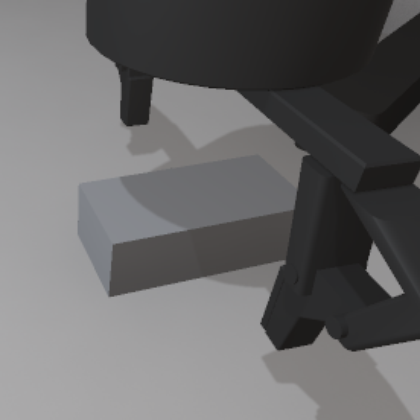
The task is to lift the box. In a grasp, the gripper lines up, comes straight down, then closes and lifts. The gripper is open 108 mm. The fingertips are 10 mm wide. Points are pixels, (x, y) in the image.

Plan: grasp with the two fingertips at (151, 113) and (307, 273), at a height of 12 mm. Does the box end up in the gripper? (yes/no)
yes
